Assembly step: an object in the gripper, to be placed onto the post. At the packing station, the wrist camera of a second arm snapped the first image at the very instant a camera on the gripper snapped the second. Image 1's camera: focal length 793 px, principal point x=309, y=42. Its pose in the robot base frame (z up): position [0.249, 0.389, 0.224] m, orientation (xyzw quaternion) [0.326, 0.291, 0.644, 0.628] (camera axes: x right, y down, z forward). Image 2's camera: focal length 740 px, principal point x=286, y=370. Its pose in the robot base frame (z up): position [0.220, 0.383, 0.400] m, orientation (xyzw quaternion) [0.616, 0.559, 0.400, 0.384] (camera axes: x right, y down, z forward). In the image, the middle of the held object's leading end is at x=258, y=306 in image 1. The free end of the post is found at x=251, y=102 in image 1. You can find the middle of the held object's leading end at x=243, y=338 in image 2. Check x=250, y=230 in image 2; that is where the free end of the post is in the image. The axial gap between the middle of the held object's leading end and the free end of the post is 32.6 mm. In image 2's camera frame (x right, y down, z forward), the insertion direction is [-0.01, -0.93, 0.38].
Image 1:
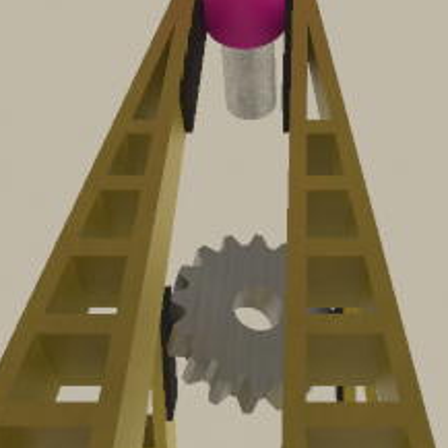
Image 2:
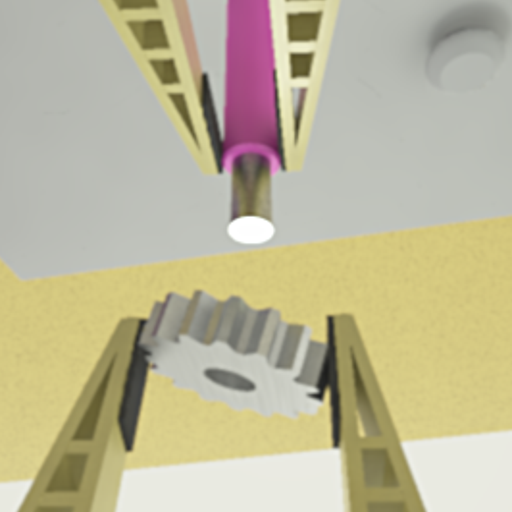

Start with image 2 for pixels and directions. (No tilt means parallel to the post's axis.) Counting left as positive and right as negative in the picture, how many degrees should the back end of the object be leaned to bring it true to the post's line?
-16°
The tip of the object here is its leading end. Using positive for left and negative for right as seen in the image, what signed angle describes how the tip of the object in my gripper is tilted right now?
-16°
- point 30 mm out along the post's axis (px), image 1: x=258, y=215
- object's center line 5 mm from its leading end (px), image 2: x=234, y=365
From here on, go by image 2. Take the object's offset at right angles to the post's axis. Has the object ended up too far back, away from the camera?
No
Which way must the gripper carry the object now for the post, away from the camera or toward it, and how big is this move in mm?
Away from the camera, 18 mm.
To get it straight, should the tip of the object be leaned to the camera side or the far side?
Lean it 2° to the far side.
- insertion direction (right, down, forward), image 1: [0.00, -0.78, -0.62]
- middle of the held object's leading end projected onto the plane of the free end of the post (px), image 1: x=249, y=184
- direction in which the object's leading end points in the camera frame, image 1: [0.28, -0.75, -0.60]
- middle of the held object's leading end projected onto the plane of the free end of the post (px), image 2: x=245, y=174
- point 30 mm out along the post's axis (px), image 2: x=249, y=366
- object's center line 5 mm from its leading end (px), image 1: x=251, y=321
